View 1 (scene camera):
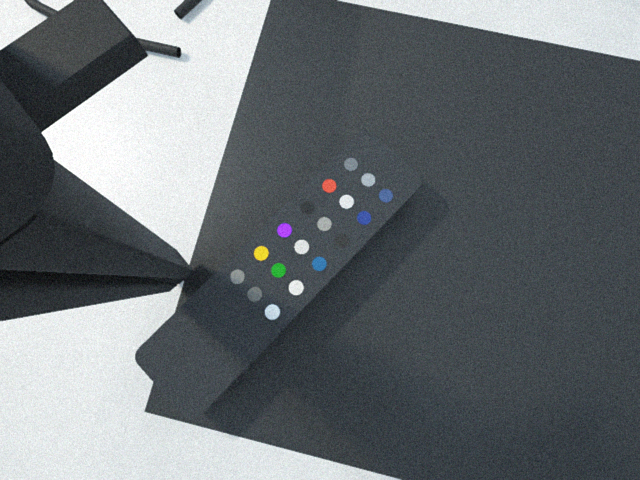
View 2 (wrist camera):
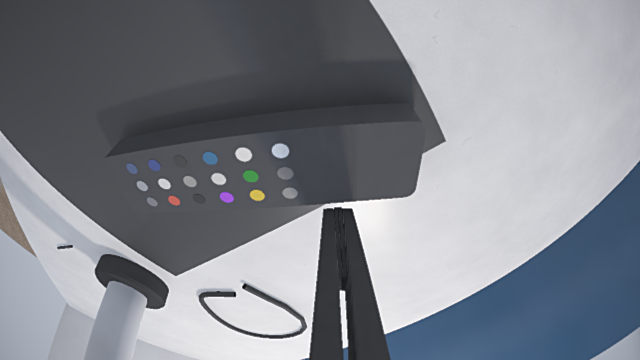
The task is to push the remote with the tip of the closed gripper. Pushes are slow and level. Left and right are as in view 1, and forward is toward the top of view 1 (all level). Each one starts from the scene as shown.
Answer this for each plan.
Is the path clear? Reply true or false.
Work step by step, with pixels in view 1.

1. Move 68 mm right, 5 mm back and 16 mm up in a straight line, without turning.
Path of the gripper's tip: (173, 270) to (306, 278)
Height above the table: 9 mm to 25 mm
After 13 mm, a finger hits the remote at (215, 273).
Answer: false

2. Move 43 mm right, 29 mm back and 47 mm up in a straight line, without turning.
Path of the gripper's tip: (173, 270) to (234, 335)
Height above the table: 9 mm to 56 mm
Nothing is in the way.
Answer: true

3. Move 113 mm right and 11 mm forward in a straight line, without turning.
Path of the gripper's tip: (173, 270) to (395, 249)
Height above the table: 9 mm to 9 mm
After 15 mm, a finger hits the remote at (220, 268).
Answer: false
